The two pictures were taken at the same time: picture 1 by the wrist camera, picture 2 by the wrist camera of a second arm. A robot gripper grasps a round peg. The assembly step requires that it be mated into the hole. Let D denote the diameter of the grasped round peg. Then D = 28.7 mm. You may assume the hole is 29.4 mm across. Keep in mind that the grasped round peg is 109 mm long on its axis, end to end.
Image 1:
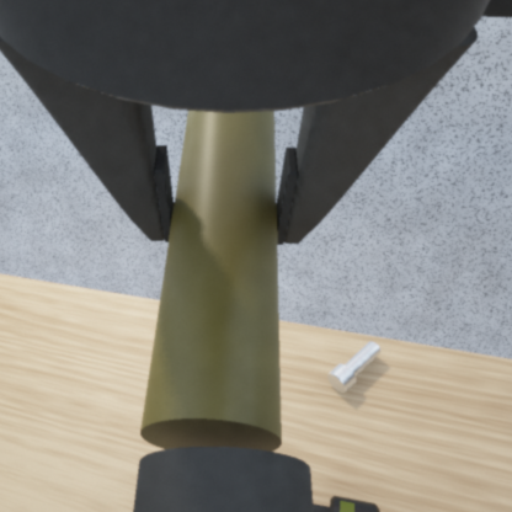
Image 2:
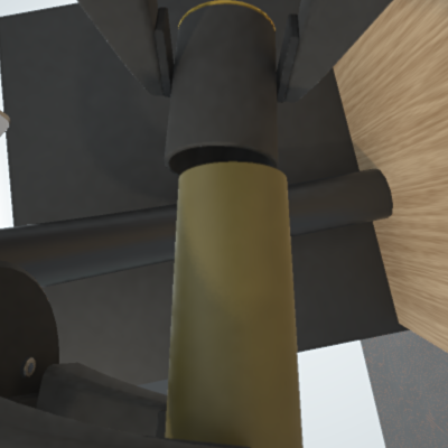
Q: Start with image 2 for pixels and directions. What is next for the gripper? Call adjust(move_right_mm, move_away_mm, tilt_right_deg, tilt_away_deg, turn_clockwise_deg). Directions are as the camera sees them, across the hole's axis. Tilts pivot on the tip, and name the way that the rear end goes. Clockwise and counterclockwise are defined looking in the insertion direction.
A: adjust(-3.3, 3.6, -2, -1, 0)
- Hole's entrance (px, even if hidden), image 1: [224, 465]
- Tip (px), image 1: [210, 440]
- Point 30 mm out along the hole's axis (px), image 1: [227, 323]
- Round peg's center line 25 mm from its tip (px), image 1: [217, 330]
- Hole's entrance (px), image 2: [221, 167]
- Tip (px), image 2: [232, 181]
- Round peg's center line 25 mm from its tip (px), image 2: [233, 279]
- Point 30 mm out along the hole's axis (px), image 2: [216, 279]
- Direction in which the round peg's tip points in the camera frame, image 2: [0.00, -0.91, 0.42]
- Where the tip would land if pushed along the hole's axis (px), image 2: [233, 162]
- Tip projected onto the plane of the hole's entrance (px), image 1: [209, 468]
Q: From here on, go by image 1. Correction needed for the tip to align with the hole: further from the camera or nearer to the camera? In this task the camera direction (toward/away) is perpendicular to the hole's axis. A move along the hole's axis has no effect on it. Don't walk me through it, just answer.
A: Nearer
